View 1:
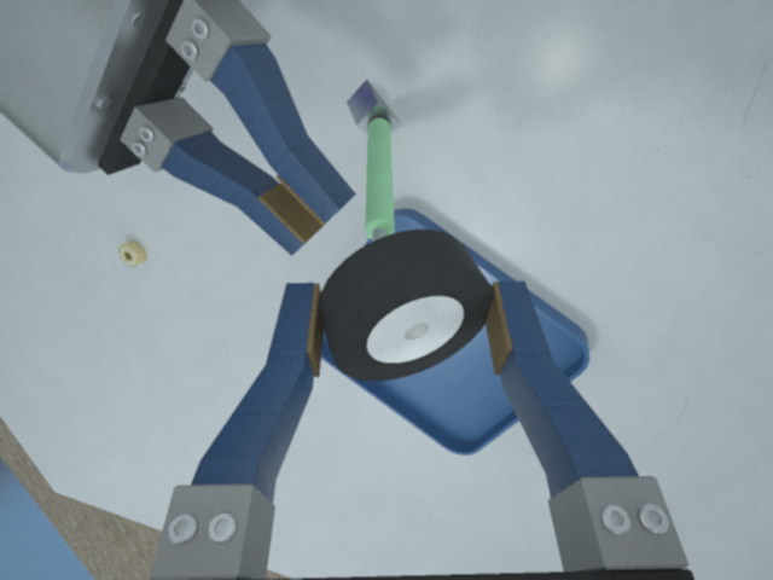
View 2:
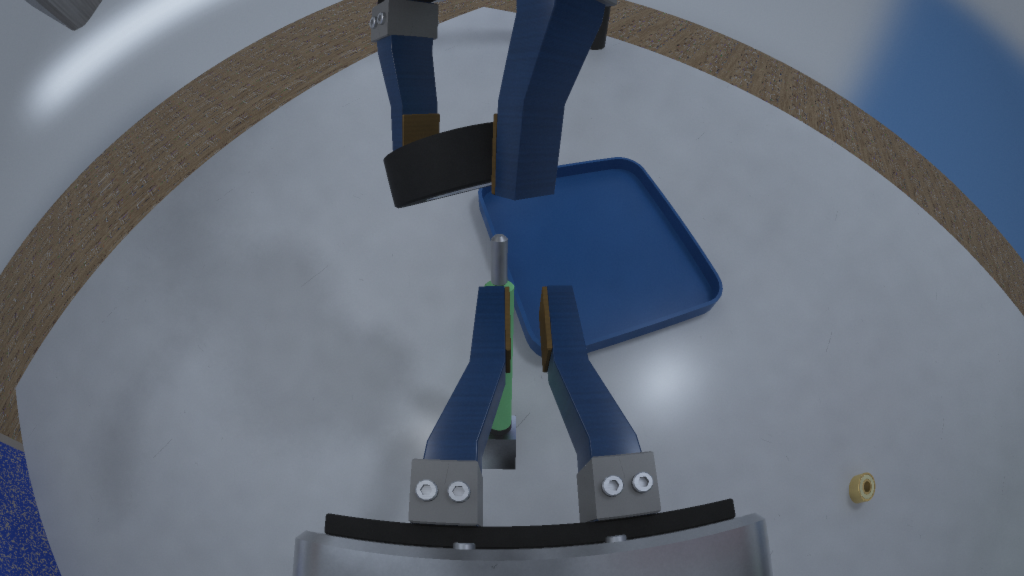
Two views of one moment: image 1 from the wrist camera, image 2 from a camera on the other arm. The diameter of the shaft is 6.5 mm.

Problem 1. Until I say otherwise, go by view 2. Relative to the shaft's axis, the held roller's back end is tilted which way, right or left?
Left
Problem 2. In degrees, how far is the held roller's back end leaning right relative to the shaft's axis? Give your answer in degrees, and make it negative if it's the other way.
-13
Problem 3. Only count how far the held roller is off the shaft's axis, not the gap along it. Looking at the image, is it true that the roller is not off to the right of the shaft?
Yes
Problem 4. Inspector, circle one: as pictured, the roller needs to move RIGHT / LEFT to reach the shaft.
Right
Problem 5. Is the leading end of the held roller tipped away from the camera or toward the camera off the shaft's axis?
Toward
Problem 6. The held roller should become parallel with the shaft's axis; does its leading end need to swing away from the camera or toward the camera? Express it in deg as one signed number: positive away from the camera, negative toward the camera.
13
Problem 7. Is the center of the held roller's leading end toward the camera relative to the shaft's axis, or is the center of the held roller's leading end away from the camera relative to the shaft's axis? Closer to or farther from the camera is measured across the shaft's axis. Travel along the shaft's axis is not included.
Toward
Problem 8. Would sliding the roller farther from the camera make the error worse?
No
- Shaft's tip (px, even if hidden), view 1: (379, 269)
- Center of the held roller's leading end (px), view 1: (396, 290)
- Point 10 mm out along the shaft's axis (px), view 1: (380, 290)
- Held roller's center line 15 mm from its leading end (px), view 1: (413, 324)
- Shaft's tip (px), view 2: (499, 235)
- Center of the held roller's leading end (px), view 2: (467, 189)
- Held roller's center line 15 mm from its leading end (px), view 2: (457, 150)
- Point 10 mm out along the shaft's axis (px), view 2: (499, 210)
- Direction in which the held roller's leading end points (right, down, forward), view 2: [0.23, 0.94, 0.24]
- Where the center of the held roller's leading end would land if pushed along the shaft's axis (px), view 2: (468, 237)
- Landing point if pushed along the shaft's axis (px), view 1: (395, 250)
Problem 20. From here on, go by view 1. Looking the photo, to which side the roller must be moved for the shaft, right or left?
Left
